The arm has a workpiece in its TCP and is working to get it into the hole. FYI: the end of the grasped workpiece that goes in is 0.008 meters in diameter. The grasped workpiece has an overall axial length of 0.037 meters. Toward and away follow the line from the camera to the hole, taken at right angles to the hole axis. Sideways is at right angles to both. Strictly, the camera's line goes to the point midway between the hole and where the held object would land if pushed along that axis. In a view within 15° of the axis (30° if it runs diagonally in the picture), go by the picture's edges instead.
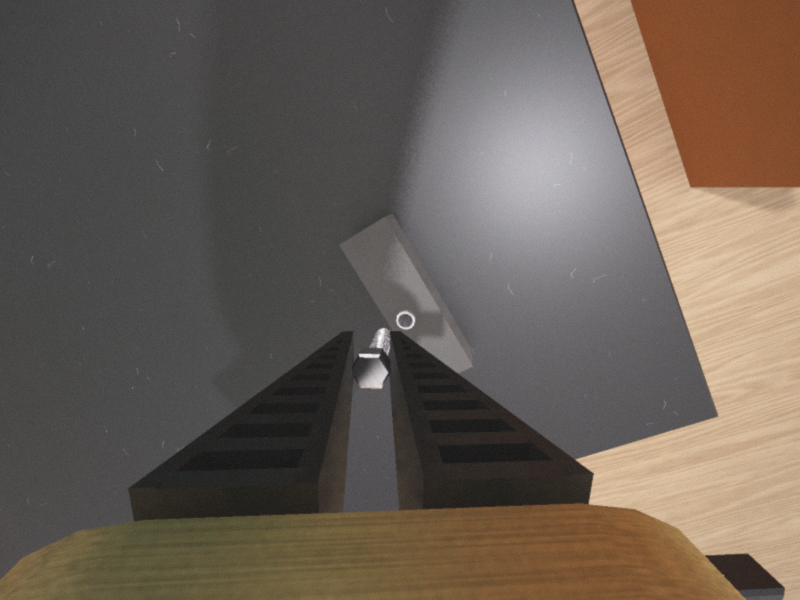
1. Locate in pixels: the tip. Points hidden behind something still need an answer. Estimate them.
(384, 336)
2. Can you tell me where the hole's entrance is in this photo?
(405, 320)
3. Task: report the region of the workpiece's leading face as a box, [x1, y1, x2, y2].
[375, 328, 392, 345]
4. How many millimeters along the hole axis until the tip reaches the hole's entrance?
67.9 mm
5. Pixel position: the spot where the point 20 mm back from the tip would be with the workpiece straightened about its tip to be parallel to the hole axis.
(375, 356)
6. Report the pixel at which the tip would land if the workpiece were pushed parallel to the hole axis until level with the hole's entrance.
(403, 294)
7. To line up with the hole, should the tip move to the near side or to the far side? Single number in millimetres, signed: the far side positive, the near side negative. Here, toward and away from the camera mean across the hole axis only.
14.9
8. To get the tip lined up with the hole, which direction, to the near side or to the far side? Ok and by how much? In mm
Far side, 14.9 mm
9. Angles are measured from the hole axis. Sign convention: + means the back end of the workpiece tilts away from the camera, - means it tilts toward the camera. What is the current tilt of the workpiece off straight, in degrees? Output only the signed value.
-3.5
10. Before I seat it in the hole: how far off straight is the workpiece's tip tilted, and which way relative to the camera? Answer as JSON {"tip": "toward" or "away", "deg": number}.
{"tip": "away", "deg": 3.5}
